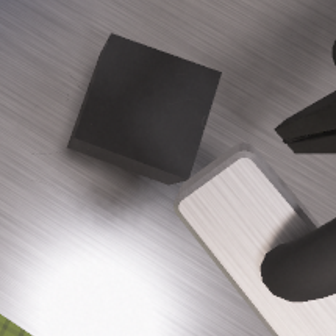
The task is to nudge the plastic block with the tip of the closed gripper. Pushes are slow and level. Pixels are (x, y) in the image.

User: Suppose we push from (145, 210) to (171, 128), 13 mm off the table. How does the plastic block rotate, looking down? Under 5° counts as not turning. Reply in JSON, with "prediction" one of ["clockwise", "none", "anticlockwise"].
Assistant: {"prediction": "anticlockwise"}
